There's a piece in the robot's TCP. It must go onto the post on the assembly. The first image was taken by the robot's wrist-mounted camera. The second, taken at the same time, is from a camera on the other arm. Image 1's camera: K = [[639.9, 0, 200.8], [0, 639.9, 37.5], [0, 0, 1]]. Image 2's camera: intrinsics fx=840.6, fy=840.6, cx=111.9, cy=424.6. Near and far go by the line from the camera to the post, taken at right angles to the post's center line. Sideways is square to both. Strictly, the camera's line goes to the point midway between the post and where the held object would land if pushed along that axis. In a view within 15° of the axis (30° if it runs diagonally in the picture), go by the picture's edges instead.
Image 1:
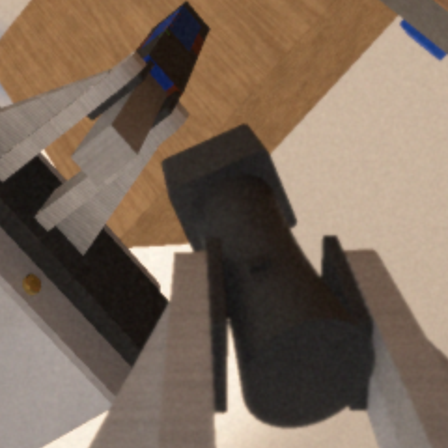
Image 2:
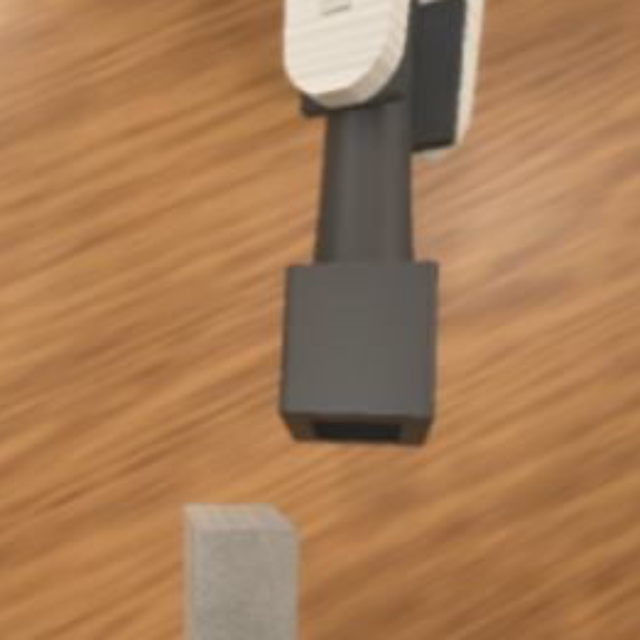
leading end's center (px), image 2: (356,431)

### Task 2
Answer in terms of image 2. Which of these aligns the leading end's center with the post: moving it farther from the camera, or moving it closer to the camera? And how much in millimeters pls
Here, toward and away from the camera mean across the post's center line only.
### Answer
20.5 mm closer

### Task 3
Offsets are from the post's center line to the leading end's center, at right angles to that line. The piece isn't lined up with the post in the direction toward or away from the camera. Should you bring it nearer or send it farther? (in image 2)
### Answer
Nearer
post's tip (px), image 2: (236,516)

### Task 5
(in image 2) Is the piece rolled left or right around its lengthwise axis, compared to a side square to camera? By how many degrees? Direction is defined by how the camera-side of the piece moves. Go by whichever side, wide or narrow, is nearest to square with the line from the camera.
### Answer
1° left
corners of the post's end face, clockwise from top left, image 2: (184,505), (271,505), (298,529), (196,529)
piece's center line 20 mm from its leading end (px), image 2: (362,252)

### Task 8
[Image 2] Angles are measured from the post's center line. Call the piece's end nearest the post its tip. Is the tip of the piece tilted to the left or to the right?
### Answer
The tip is tilted to the left.

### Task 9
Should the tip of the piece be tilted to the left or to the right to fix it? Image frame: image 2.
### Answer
The tip should be tilted to the right.

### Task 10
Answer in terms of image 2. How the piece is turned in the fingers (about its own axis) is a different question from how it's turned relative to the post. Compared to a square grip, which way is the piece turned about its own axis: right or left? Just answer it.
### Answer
right
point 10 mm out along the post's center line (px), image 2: (238,399)

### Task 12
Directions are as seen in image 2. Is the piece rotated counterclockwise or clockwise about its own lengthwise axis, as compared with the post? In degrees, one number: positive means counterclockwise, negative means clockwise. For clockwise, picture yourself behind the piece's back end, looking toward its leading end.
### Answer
-18

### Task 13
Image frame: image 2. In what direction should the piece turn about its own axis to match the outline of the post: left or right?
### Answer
right
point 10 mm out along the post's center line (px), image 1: (90,178)
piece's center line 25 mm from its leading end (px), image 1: (245,235)
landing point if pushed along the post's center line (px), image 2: (354,484)
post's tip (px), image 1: (103,156)

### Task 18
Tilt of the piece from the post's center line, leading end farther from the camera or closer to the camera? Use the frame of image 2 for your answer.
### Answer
closer

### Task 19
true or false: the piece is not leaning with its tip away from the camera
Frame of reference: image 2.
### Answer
true
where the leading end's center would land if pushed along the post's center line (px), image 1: (220,162)
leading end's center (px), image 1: (218,175)
